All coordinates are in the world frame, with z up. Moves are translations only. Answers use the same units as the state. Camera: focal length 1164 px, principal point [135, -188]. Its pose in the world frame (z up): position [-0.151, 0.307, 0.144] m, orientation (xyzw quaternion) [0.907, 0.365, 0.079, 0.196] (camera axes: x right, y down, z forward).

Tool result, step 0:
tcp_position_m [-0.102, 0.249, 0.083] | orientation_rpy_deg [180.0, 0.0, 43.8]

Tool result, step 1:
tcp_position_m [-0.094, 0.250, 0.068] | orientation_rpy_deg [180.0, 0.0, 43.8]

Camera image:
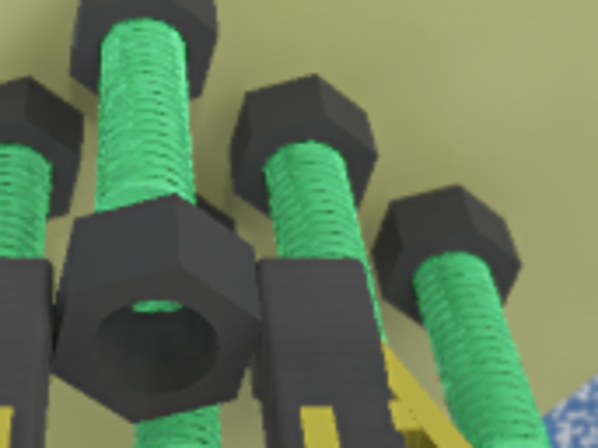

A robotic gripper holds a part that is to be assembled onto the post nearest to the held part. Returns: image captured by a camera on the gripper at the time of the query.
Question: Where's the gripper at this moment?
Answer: [-0.094, 0.250, 0.068]
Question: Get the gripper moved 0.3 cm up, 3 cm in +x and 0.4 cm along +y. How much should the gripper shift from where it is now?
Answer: [0.030, 0.004, 0.003]
